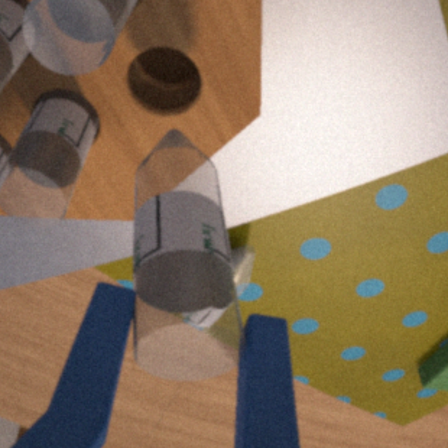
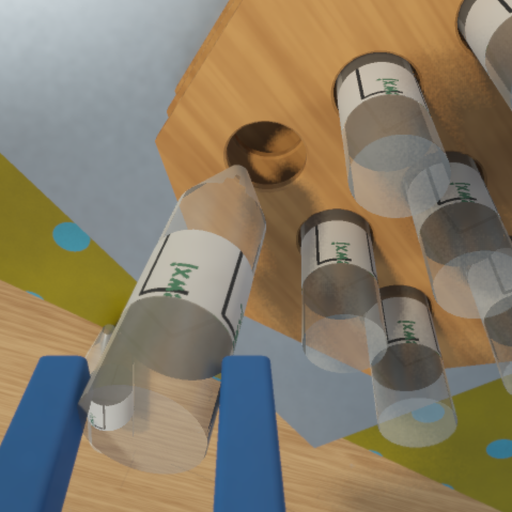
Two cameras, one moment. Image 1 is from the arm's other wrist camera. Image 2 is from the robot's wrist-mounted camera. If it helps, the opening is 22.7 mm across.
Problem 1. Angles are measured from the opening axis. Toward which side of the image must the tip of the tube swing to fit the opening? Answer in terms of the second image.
Left

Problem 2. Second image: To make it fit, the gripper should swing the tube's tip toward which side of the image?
Left

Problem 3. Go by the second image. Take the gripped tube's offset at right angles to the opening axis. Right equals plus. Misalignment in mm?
-6.8 mm

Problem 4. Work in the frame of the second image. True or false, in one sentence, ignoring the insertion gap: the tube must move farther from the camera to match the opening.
True, it must move farther from the camera.

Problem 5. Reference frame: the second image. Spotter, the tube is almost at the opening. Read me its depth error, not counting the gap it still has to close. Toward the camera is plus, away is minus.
+5.7 mm

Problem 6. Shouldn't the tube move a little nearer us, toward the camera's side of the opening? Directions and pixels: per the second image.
No
